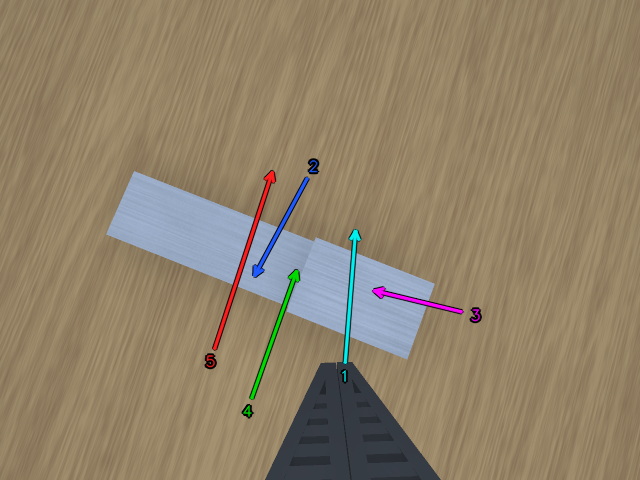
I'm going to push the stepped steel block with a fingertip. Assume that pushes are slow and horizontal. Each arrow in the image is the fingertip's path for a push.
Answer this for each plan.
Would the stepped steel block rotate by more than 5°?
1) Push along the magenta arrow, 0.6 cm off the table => No
